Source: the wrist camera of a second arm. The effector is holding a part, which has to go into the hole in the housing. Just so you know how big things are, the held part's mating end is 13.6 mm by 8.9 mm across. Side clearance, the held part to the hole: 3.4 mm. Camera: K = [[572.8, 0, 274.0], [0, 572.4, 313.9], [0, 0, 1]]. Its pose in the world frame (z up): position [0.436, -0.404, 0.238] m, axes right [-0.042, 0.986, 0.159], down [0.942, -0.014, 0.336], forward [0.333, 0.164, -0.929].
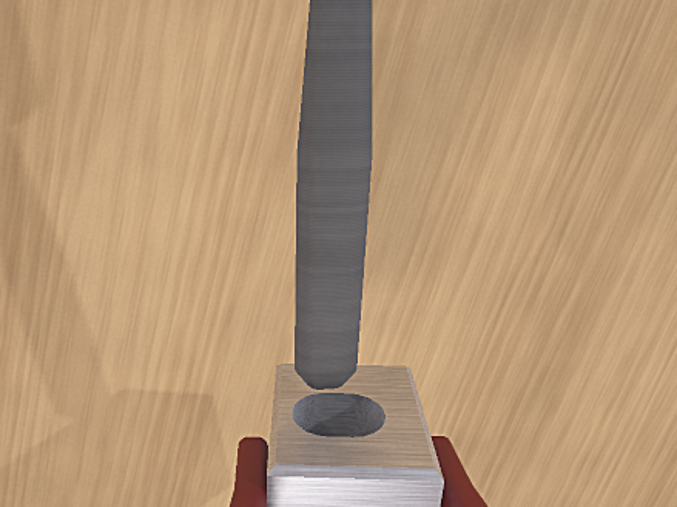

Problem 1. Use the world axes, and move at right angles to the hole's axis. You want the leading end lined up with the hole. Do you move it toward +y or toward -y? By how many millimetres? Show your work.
Move to the right ≈ 3.3 mm, along [-0.03, 0.96, 0.27]
Move away from the viewer ≈ -3.1 mm, along [-0.14, 0.26, -0.95]
y: 3.3 × 0.96 + -3.1 × 0.26 = 2.4 mm
Answer: 2.4 mm +y
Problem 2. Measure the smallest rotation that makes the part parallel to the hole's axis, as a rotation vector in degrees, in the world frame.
[0, -1, 0]
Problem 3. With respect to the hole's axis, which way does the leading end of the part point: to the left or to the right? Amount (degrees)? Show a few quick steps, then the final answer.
Leading end at (325, 382)
50 mm back along its center line: (334, 150)
If it were straight, that would be at (334, 150)
The difference has a component of 0.4 px to the right
At about 5.61 px/mm, that's 0.4 / 5.61 = 0.1 mm
Its tail end leans asin(0.1 / 50) = 0° that way
Answer: 0 degrees
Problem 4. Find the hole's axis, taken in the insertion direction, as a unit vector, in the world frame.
[0.99, 0.07, -0.13]
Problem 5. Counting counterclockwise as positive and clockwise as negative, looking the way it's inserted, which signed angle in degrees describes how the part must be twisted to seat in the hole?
-8°
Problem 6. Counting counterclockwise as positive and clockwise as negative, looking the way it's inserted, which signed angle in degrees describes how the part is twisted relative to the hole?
8°
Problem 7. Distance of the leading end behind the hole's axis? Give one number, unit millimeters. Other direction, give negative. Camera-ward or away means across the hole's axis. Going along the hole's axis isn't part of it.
3.1
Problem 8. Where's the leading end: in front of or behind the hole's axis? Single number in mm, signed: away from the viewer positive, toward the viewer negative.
3.1
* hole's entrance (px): (338, 413)
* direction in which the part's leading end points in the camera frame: [0.01, 0.88, 0.47]
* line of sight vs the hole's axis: 53 degrees
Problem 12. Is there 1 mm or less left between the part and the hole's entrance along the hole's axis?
no
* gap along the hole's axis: 6.0 mm
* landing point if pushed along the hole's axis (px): (324, 404)
